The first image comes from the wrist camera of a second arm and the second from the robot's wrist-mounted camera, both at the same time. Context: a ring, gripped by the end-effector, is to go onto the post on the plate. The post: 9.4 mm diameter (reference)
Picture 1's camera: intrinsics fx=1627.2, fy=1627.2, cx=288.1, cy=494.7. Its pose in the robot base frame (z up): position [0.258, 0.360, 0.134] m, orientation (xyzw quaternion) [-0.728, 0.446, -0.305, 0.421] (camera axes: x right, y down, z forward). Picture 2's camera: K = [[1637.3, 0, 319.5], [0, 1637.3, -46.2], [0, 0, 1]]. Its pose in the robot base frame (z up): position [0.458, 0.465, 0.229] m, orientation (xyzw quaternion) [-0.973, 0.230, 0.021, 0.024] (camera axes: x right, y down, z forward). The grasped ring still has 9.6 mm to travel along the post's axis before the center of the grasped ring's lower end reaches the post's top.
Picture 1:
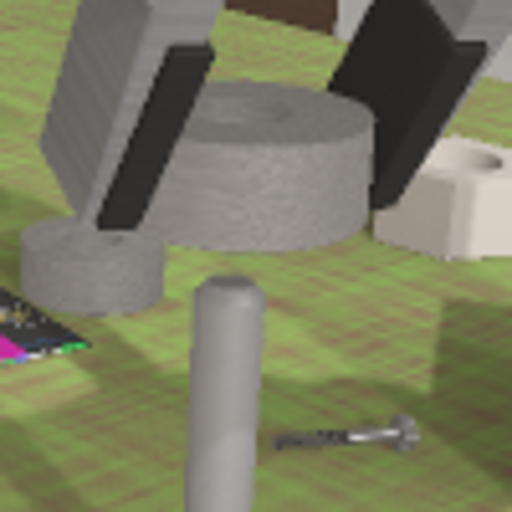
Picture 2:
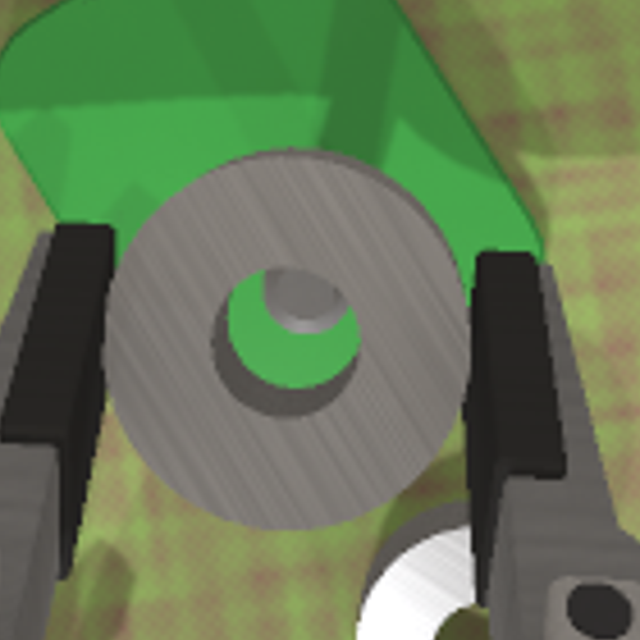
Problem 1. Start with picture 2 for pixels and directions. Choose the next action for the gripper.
It's lined up and straight, so guide it straight on.
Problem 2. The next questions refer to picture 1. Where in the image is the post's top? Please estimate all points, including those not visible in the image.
[230, 281]
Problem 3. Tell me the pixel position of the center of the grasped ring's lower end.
[236, 211]
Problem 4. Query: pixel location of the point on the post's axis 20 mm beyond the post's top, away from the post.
[238, 126]
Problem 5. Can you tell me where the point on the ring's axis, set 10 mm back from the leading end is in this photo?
[239, 132]
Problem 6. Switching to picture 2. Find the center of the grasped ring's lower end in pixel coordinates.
[295, 318]
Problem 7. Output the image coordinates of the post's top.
[306, 291]
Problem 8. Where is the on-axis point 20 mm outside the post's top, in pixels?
[292, 329]
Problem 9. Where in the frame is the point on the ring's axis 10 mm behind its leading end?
[287, 337]
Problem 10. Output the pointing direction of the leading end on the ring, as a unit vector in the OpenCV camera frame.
[0.06, 0.05, 1.00]
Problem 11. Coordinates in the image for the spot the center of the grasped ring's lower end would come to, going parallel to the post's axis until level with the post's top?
[302, 301]
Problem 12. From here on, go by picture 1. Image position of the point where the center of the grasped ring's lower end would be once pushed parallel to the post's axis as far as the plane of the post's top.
[232, 284]
